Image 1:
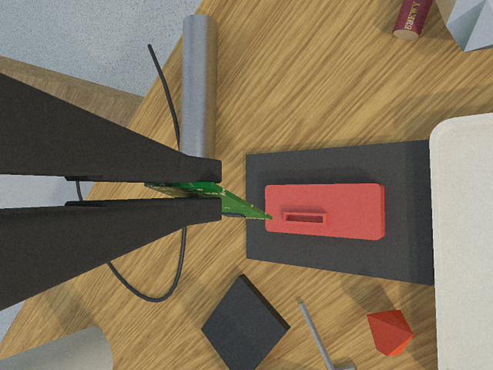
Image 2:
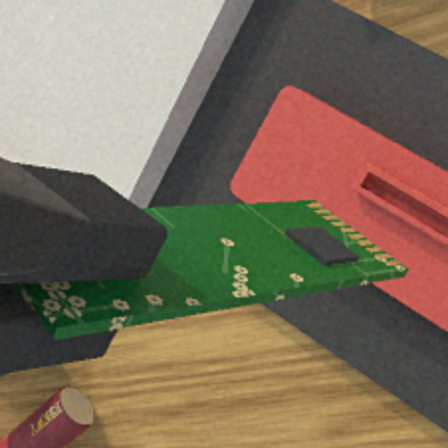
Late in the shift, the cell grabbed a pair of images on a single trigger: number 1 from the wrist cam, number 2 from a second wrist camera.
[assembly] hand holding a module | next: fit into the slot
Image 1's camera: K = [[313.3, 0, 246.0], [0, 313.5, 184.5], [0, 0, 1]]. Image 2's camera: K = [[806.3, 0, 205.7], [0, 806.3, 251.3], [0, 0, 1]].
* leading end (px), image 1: (250, 216)
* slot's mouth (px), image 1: (303, 218)
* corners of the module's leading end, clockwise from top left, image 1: (228, 214), (272, 216), (272, 219), (228, 217)
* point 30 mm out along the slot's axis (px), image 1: (279, 223)
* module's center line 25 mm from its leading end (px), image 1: (231, 208)
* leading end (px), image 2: (358, 236)
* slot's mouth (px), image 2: (409, 205)
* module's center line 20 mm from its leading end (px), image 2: (281, 245)
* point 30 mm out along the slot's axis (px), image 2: (378, 202)
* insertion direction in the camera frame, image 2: [0.43, -0.04, 0.90]
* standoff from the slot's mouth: 50.5 mm
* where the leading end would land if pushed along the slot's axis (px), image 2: (416, 232)
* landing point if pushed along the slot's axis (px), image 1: (296, 210)

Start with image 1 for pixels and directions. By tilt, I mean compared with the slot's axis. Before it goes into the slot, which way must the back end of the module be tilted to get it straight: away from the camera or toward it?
The back end must be tilted 18° away from the camera.

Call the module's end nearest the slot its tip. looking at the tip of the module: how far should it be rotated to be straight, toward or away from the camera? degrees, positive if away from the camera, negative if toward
-18°

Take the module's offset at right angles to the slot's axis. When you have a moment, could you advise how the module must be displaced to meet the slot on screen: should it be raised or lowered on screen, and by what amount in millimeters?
Lowered, 5.2 mm

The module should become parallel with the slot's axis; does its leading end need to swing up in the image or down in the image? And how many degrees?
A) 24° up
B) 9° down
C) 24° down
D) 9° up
D

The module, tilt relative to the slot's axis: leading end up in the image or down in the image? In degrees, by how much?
9° down

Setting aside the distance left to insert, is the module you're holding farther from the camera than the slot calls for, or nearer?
Farther

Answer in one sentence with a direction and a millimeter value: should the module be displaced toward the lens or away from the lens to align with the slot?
It should be displaced 3.6 mm toward the lens.

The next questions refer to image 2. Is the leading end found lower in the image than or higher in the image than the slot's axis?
lower

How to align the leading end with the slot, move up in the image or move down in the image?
up

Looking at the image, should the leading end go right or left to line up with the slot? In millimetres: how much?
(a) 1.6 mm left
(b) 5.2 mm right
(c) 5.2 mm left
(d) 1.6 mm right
a
